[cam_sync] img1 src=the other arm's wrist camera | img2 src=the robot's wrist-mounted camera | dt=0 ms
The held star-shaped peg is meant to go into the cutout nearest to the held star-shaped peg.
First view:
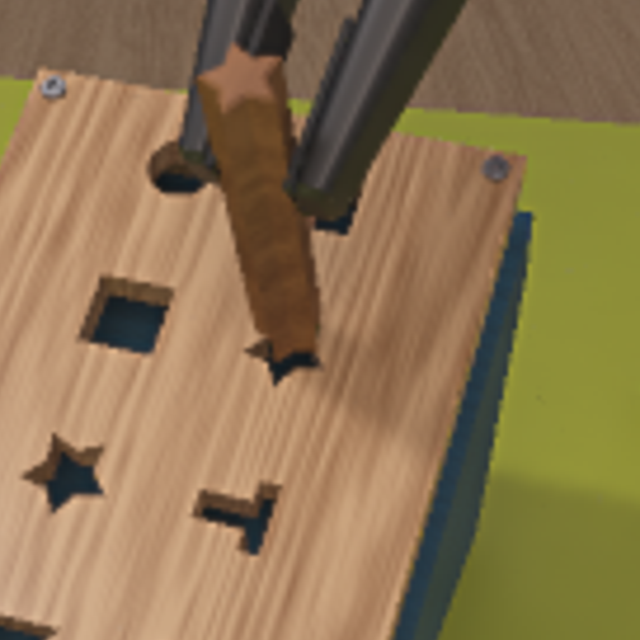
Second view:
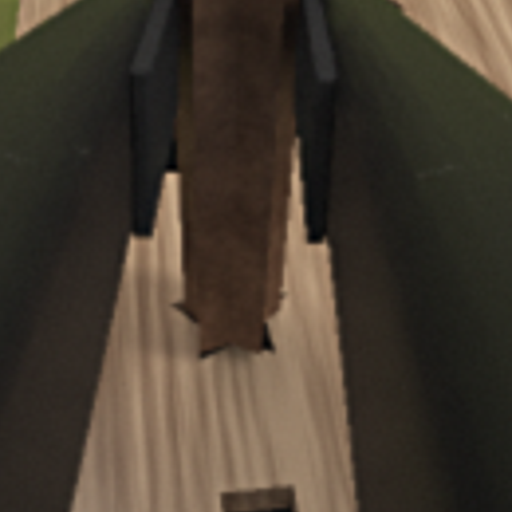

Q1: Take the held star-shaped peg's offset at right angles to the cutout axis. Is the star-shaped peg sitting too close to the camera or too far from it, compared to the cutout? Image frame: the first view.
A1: Too far

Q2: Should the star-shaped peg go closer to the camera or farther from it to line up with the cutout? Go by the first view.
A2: Closer

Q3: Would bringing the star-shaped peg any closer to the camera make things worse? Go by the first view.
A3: No

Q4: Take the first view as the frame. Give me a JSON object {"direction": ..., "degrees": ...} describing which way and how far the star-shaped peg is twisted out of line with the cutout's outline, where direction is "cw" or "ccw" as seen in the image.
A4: {"direction": "cw", "degrees": 8}

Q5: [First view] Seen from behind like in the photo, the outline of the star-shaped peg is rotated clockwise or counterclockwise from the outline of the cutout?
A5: clockwise

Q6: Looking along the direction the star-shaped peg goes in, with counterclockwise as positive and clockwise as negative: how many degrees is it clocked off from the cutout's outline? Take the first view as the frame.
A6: -8°

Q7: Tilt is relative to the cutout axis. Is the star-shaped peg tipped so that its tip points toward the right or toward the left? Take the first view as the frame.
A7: Its tip points toward the right.

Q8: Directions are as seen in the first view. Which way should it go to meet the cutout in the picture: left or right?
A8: Left

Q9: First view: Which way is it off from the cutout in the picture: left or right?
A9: Right

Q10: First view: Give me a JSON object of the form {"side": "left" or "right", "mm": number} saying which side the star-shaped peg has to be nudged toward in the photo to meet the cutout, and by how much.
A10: {"side": "left", "mm": 1.3}
